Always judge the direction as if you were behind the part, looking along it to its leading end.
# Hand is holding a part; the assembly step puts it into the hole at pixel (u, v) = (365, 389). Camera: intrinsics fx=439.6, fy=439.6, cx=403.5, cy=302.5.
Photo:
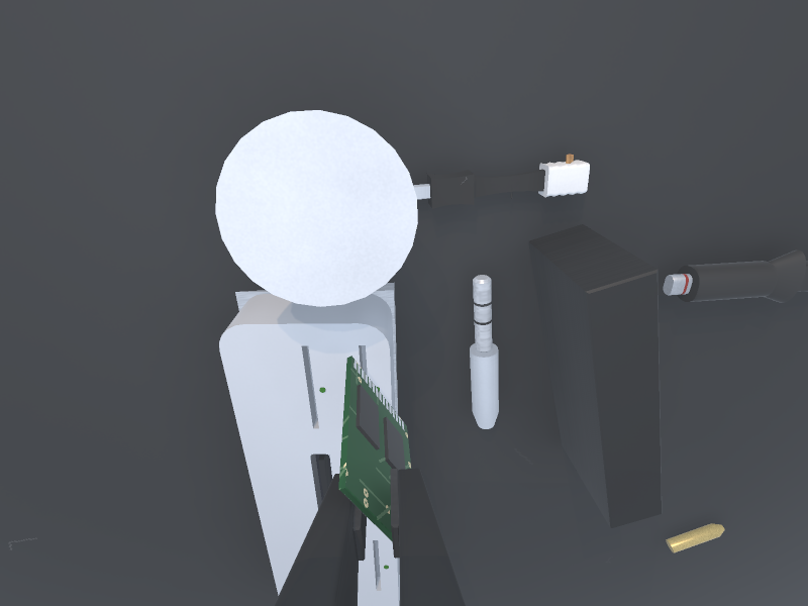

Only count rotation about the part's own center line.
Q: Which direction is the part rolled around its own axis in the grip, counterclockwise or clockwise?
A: Counterclockwise
